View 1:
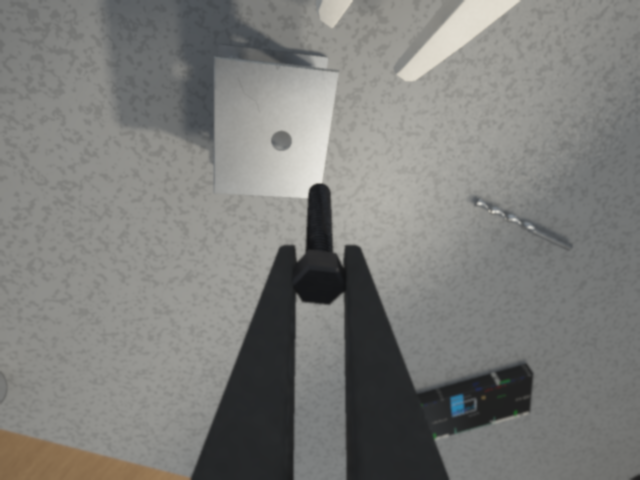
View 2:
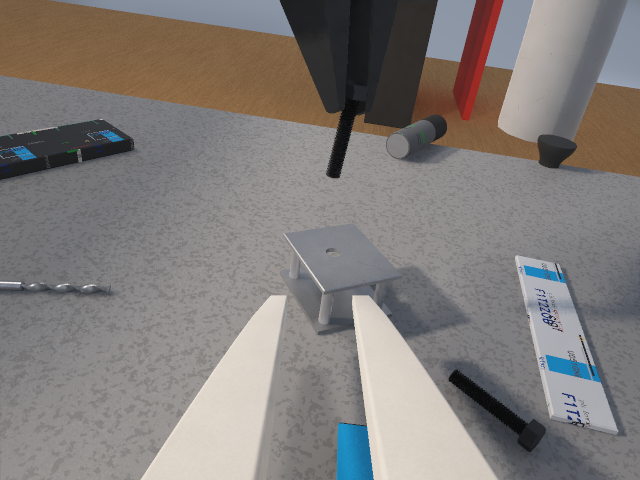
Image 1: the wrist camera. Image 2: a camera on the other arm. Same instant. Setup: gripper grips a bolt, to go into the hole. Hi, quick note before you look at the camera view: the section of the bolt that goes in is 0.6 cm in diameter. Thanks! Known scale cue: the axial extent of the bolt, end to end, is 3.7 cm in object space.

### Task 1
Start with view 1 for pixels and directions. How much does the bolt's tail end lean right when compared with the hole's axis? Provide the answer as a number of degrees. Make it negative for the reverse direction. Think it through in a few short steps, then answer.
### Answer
Tip at [319, 192]
30 mm back along its center line: [319, 265]
If it were straight, that would be at [341, 261]
The difference has a component of 22.6 px left
At about 5.04 px/mm, that's 22.6 / 5.04 = 4.5 mm
Its tail end leans asin(4.5 / 30) = 9° that way, so its tip points right
=> -9

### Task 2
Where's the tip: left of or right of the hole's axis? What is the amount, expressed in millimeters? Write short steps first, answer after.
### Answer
Tip at [319, 192], hole at [281, 141]
Gap along the axis ≈ 39.3 mm
Pushed straight in, it lands at [302, 139]
Its miss has a component of 20.4 px right
Scale that way ≈ 3.01 px/mm
Offset = 20.4 / 3.01 = 6.8 mm
=> 6.8 mm right
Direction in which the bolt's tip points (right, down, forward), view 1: [0.00, -0.57, 0.82]
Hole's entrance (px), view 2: [333, 252]
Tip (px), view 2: [332, 175]
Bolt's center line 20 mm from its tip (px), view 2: [344, 127]
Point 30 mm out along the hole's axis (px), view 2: [342, 193]
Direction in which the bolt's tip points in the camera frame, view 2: [-0.22, 0.87, 0.44]
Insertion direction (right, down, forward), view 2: [-0.12, 0.84, 0.54]
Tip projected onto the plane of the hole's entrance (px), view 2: [321, 256]

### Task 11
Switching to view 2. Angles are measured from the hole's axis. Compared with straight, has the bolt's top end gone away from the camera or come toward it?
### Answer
Away

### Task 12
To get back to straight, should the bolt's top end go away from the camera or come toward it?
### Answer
Toward

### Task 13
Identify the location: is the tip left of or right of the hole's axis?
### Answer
Left

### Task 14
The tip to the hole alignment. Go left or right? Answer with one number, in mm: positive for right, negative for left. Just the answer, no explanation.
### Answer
5.2

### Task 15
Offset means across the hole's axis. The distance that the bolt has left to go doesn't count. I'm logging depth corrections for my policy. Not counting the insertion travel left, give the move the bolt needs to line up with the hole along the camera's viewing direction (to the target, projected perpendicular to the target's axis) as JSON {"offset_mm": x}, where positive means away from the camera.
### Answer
{"offset_mm": 4.5}

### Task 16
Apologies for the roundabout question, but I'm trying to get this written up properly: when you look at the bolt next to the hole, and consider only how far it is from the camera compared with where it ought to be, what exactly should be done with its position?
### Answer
Move it farther from the camera
